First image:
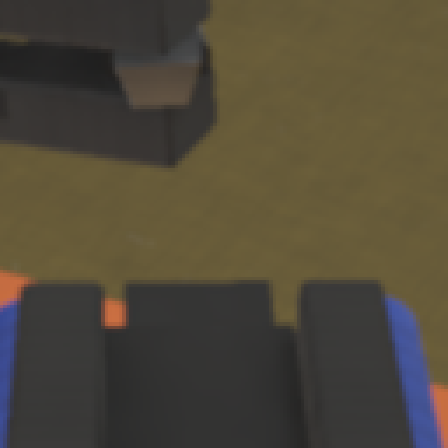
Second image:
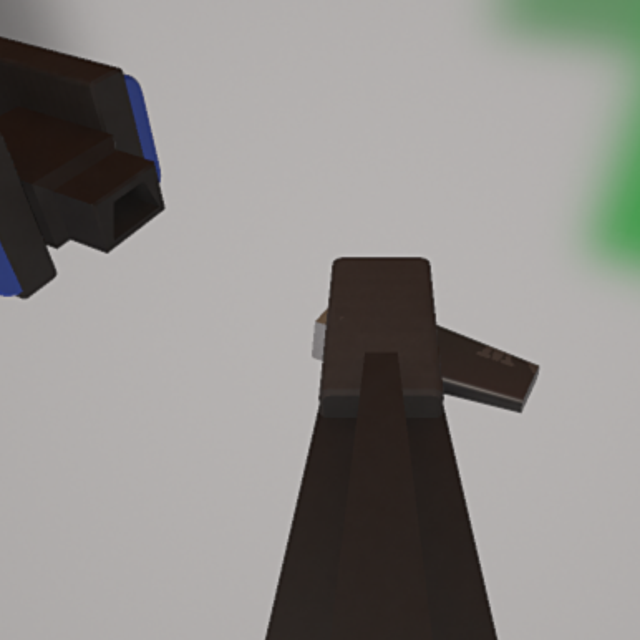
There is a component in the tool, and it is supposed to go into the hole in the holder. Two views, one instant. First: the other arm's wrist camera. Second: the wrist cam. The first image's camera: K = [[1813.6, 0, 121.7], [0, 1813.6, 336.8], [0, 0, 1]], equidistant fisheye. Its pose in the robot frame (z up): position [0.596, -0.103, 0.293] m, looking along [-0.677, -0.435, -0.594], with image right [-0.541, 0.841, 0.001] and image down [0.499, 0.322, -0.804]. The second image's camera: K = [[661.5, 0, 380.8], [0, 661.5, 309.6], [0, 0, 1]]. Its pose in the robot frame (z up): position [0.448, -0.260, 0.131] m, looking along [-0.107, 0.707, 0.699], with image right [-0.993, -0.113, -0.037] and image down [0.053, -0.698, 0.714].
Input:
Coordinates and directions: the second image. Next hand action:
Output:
Tilt the component's rear end 2° down in the image and 4° farther from the camera, pivoting on its leading end. Turn it 3° counterclockwise, as seen from its rear end. Shift the component 7 mm up in the image and 2 mm closer to the camera. Then guide it straight in.
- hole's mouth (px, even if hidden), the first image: (196, 318)
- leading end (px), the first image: (159, 85)
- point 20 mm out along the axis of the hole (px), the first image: (191, 208)
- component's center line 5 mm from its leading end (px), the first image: (158, 67)
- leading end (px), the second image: (327, 323)
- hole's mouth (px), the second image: (133, 207)
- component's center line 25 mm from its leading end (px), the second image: (495, 377)
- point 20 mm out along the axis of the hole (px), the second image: (240, 244)
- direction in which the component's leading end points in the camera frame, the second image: [-0.89, -0.27, 0.36]
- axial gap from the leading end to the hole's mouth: 36 mm
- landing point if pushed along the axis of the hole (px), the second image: (129, 250)
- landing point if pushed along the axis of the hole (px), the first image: (165, 263)
